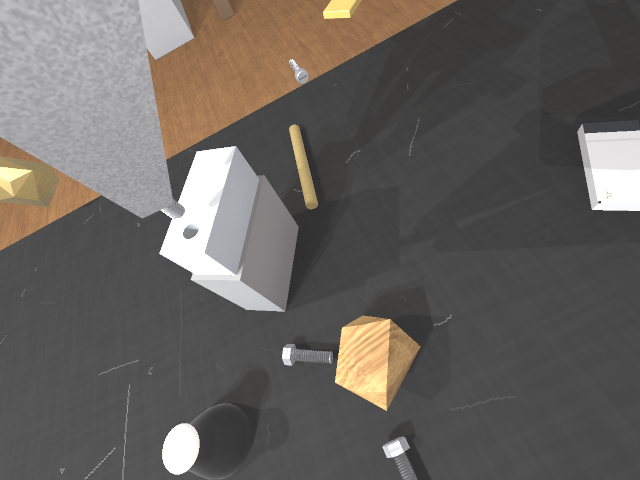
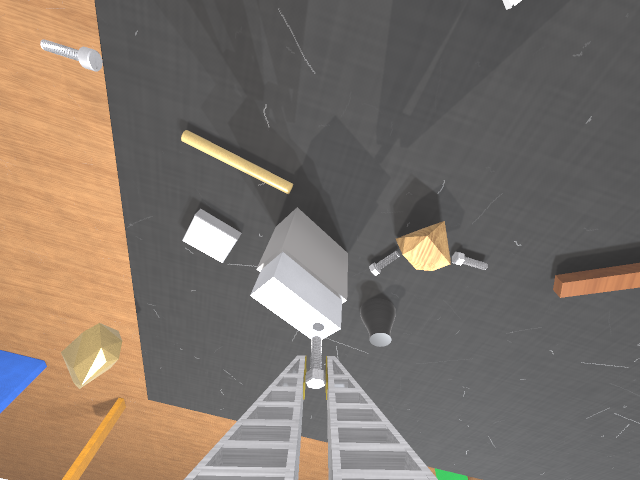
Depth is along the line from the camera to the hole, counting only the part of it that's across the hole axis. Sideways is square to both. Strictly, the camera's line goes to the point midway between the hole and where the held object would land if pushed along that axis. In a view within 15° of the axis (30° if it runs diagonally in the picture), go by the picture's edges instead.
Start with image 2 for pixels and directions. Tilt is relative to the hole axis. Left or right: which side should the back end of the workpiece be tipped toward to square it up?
Left
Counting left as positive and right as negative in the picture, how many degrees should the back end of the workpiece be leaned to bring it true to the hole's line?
5°
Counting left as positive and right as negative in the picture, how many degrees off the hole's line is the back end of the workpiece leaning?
-5°
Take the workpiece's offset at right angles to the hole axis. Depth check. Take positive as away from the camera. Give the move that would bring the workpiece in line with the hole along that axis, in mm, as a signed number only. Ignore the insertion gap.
+2.5
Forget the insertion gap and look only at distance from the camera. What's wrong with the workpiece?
Too close to the camera.
